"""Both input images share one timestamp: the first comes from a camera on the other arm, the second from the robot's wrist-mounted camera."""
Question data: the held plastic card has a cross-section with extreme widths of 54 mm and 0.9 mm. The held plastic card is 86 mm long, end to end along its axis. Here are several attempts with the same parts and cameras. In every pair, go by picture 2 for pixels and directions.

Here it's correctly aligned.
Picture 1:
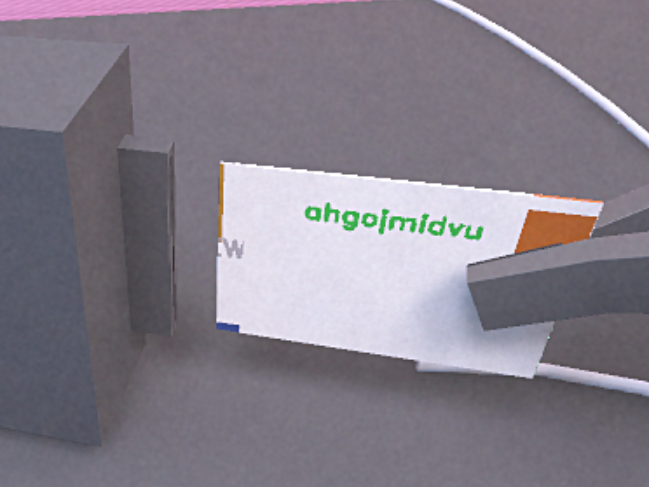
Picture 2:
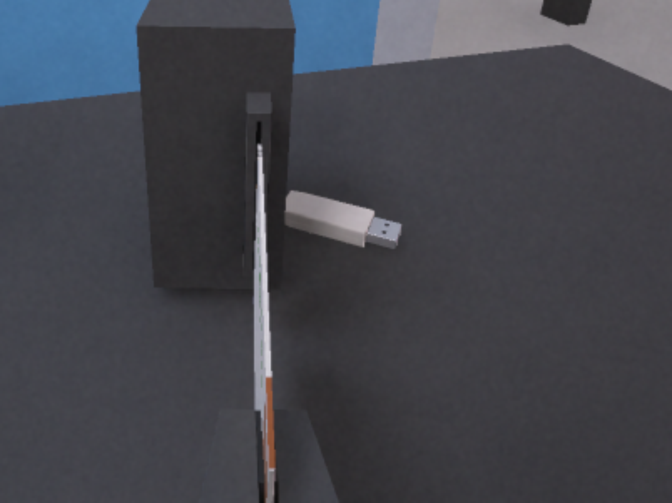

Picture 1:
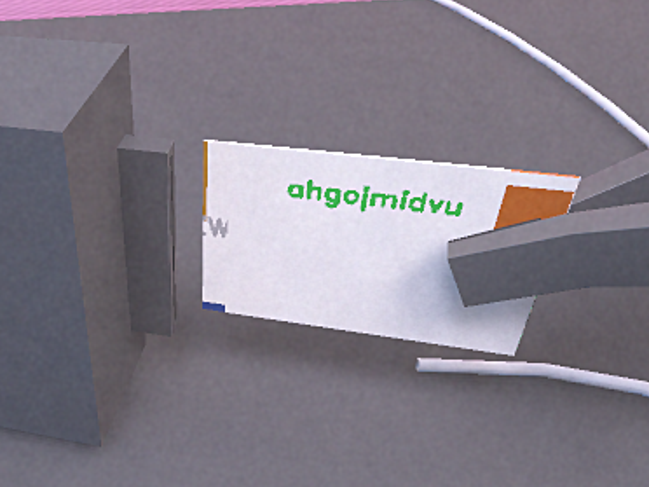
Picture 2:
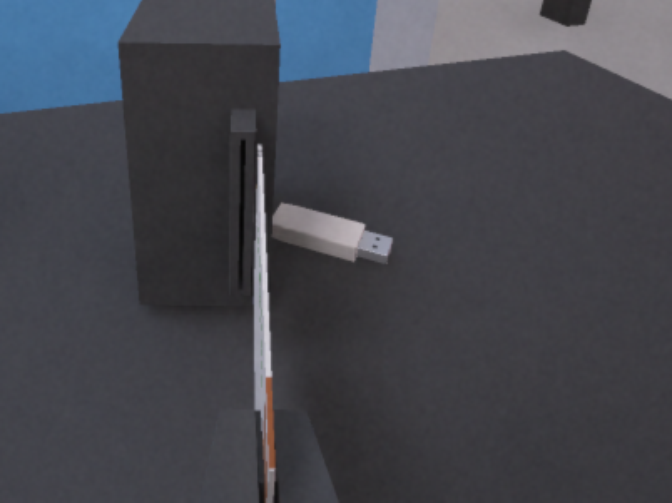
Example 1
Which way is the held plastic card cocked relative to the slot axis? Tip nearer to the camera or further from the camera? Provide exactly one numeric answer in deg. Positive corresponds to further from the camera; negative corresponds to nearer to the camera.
0
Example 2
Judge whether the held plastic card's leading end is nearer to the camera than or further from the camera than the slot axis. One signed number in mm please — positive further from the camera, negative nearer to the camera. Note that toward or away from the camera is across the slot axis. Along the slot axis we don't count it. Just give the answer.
-3.0
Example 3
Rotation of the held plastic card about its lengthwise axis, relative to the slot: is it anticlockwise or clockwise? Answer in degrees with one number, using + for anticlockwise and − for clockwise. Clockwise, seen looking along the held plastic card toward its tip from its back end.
0

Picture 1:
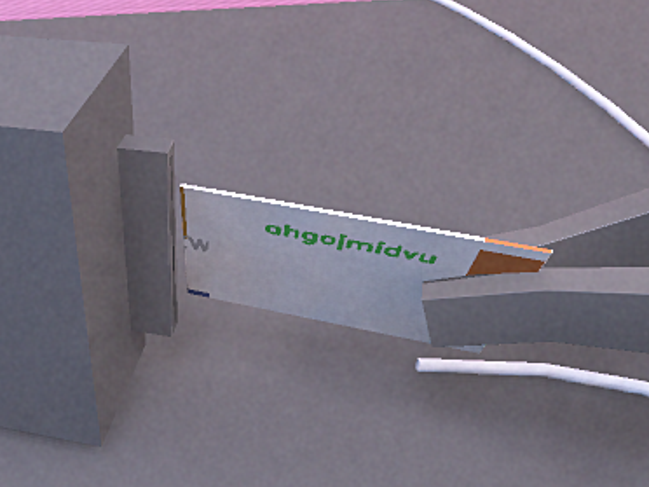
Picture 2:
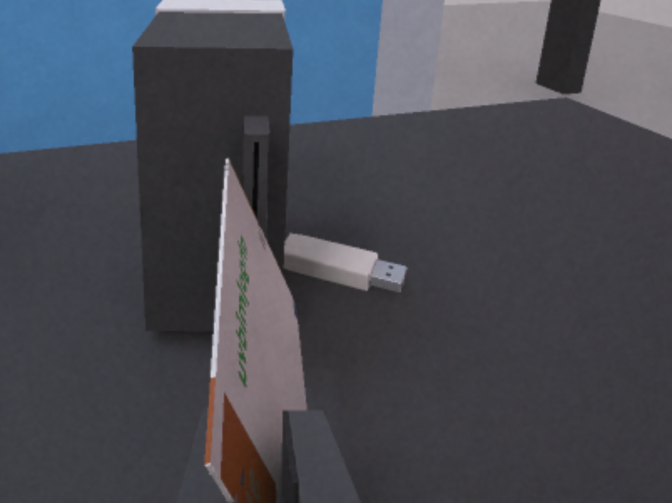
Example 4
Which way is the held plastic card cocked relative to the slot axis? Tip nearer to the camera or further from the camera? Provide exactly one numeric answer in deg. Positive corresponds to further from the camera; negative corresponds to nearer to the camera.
-4
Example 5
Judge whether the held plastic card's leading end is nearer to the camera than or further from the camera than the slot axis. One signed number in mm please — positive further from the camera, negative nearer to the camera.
0.7
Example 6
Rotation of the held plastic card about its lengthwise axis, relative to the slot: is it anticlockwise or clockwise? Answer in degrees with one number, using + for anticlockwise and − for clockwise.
22

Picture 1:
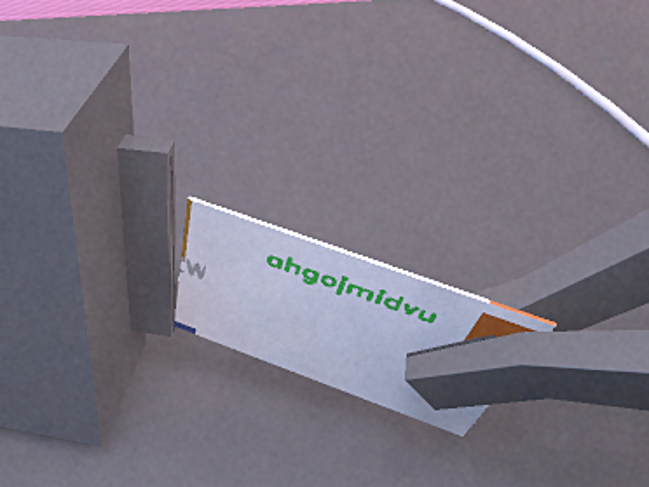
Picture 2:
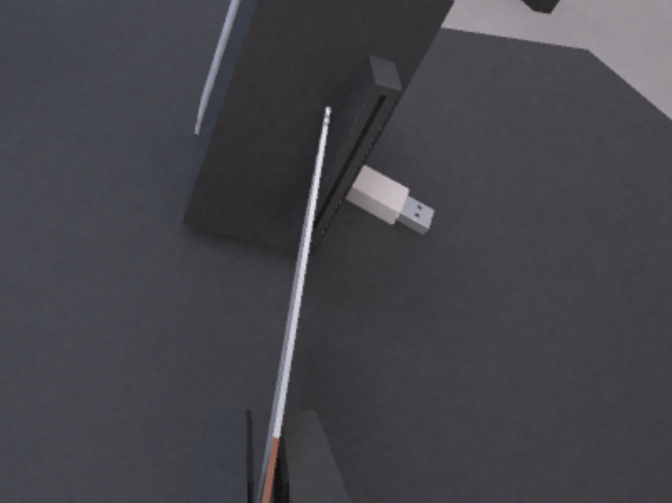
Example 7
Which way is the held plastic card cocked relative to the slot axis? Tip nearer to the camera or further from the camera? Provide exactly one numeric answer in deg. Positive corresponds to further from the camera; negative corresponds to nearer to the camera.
-6
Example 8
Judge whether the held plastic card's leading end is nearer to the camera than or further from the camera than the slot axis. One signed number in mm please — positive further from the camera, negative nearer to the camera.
-2.4
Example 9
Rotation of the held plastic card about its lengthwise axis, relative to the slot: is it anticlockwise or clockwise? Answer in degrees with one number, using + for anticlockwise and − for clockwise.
13

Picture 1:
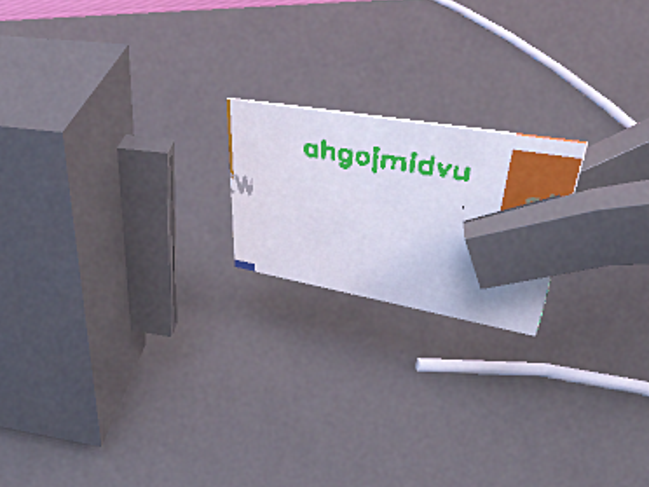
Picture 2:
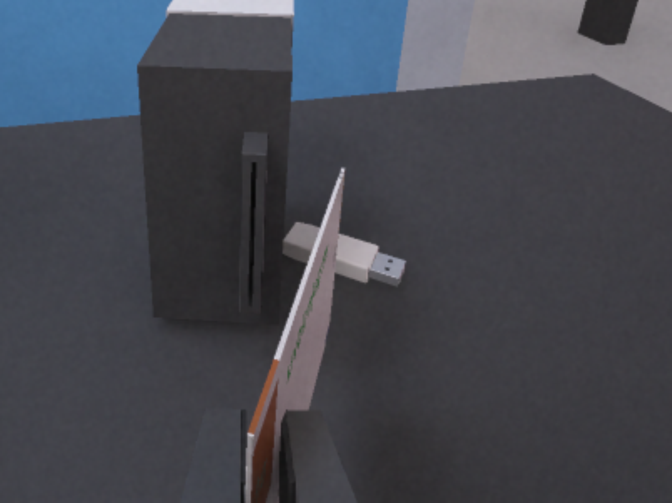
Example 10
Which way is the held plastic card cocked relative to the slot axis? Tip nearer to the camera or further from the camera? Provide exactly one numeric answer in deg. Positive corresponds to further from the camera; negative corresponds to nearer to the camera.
6
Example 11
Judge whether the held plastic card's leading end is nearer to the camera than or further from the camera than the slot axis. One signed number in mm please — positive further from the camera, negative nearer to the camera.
-3.6
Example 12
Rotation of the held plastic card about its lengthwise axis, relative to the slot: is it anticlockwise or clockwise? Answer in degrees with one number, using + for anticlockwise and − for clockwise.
0

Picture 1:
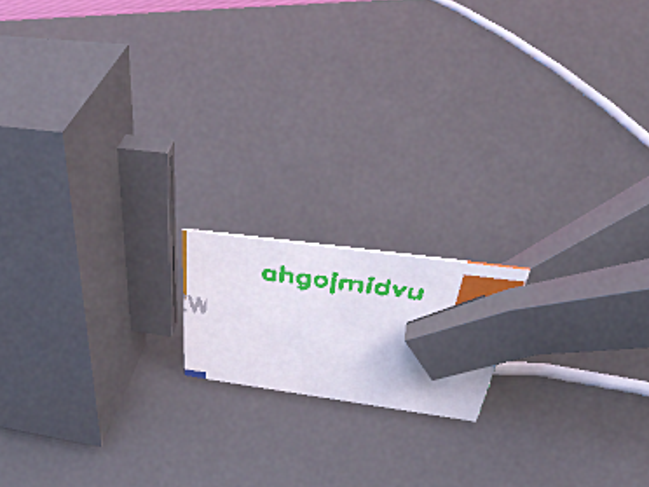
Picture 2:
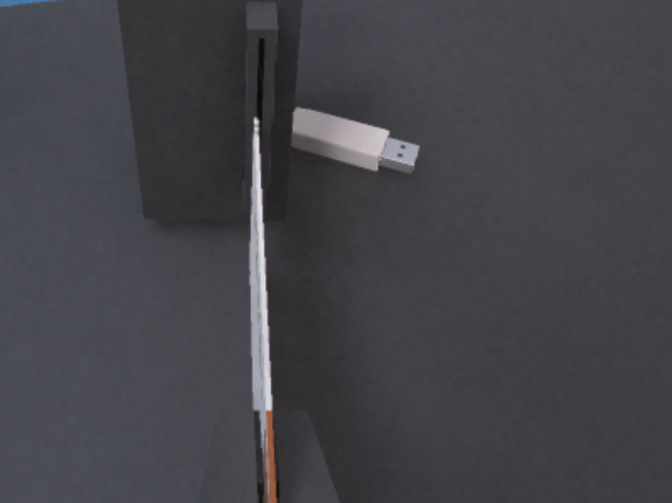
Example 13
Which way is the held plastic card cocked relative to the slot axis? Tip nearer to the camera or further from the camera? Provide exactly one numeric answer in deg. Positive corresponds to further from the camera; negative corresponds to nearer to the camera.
0
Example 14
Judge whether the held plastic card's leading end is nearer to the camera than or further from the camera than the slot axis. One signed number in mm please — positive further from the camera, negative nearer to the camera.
20.3
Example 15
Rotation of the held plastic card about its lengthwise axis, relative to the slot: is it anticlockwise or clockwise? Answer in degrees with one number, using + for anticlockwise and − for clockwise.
0
